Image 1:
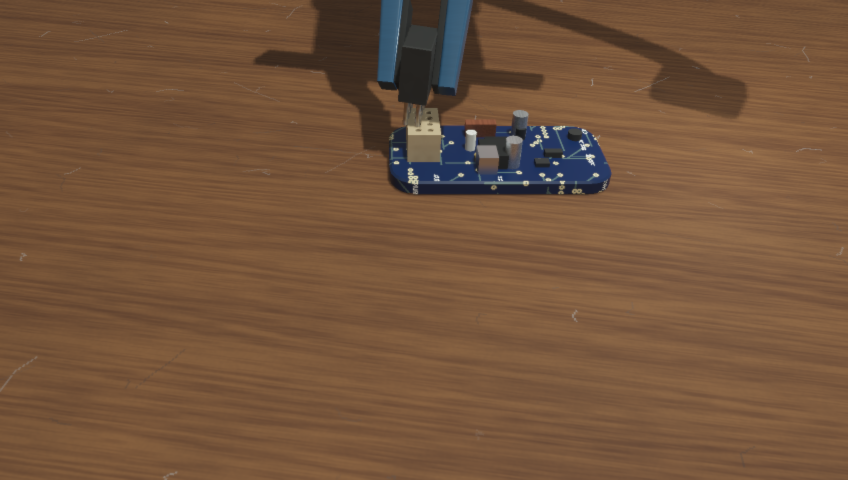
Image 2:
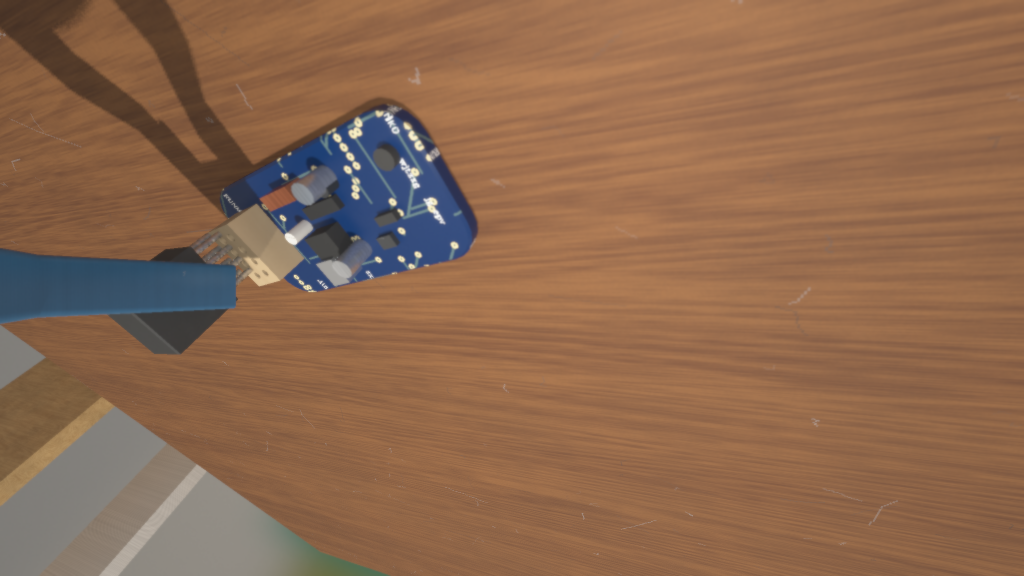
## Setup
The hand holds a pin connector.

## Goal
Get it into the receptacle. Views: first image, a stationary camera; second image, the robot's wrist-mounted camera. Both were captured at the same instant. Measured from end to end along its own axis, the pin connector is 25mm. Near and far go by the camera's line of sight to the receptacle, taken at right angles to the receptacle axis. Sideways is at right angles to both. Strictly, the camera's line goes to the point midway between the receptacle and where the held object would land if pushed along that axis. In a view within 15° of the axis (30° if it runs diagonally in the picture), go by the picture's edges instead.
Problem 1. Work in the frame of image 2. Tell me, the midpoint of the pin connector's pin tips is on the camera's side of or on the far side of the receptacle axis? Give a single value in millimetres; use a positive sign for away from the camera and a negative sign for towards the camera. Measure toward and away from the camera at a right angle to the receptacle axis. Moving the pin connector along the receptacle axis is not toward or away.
2.4
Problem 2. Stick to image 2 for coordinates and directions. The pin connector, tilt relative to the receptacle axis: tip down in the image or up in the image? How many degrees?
2° up
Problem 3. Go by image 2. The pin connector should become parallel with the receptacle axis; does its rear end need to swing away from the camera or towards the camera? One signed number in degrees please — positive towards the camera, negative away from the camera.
-3
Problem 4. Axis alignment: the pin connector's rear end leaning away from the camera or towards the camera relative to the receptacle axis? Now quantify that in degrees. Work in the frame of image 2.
3° towards
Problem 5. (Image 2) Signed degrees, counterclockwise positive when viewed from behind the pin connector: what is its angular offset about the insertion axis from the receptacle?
-11
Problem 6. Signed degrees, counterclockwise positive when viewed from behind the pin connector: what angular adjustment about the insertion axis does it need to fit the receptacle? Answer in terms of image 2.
+11
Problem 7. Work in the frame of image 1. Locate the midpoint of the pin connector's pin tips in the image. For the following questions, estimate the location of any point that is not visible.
(413, 116)
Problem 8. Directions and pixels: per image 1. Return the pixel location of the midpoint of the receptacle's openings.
(423, 121)
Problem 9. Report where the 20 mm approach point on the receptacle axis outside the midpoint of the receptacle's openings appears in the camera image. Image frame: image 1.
(425, 56)
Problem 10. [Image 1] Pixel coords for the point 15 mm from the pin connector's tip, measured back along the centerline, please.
(418, 69)
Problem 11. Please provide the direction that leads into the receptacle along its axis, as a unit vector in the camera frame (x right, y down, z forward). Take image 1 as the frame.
[-0.03, 0.79, 0.61]
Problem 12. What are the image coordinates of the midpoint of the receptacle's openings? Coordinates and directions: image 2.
(244, 257)
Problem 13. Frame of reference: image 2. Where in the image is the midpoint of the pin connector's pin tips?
(229, 253)
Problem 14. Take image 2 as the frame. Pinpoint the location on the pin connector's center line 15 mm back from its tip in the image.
(177, 296)
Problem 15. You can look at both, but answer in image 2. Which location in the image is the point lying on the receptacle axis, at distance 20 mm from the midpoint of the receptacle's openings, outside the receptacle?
(169, 316)
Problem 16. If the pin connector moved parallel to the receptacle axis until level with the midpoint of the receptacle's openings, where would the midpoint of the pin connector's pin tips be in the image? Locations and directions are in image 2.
(231, 252)
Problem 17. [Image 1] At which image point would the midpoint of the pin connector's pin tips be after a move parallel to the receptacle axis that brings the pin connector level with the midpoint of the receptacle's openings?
(413, 117)
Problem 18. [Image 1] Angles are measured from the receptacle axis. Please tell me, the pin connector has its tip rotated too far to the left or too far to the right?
Too far to the left.
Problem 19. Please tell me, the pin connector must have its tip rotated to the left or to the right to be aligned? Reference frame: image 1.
To the right.
